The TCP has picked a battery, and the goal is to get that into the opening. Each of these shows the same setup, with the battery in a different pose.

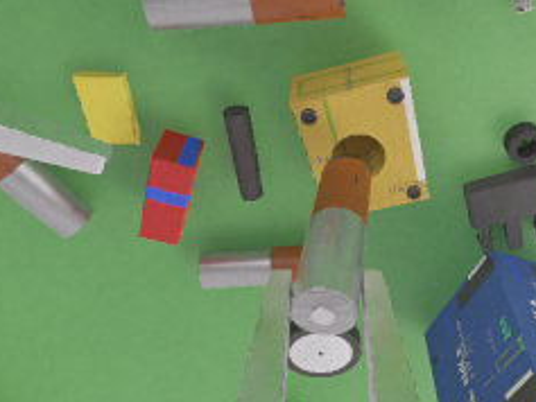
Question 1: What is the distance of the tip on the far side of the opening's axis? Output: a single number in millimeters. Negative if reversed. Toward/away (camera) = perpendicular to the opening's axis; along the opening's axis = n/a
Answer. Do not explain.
0.0
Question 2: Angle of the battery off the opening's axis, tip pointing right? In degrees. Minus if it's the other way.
8

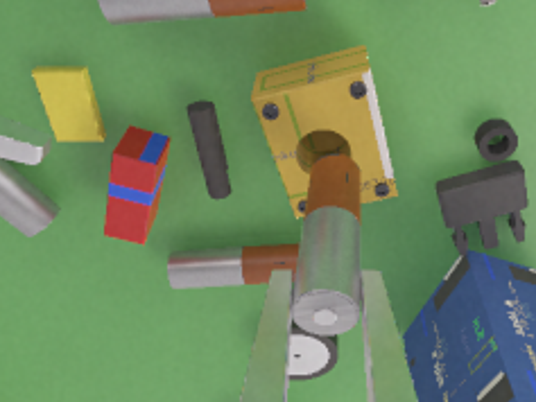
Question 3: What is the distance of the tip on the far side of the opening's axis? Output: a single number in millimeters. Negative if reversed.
2.8
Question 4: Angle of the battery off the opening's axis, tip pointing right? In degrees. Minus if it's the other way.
4

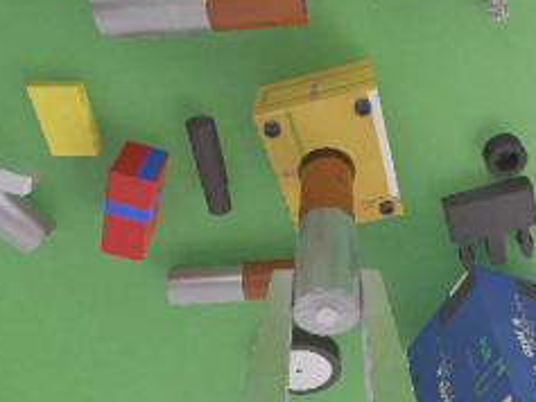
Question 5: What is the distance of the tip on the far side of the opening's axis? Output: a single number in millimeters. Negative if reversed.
2.0
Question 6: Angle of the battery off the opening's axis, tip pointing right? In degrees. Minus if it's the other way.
0

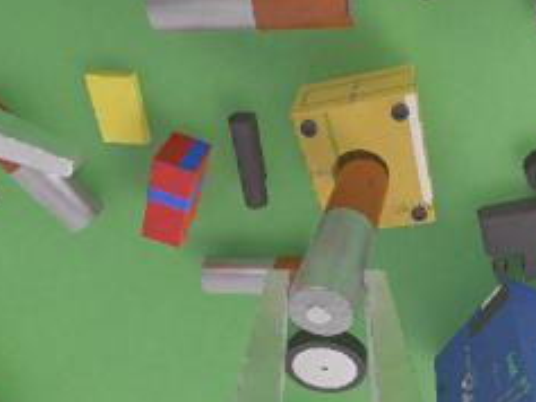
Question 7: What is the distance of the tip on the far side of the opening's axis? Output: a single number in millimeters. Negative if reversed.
0.9
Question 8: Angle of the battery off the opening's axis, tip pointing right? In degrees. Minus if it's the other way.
7

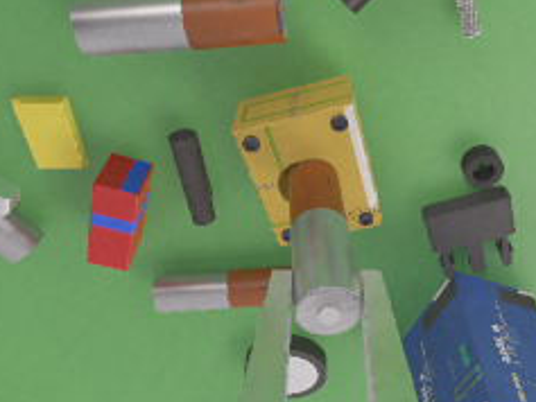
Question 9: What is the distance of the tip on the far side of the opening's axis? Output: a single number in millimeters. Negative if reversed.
-3.3
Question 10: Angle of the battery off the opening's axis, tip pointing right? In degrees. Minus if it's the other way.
-4

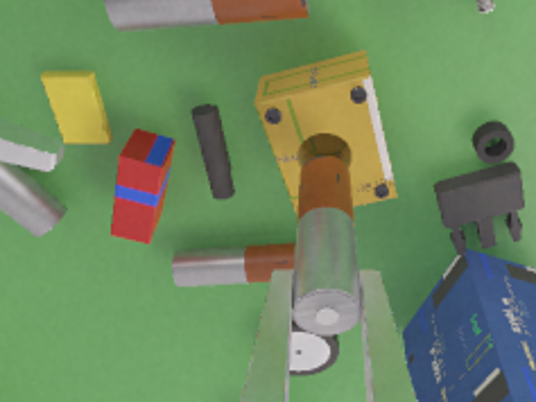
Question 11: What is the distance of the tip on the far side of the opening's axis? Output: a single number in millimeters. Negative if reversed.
0.0
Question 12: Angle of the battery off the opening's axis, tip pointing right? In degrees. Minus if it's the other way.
0
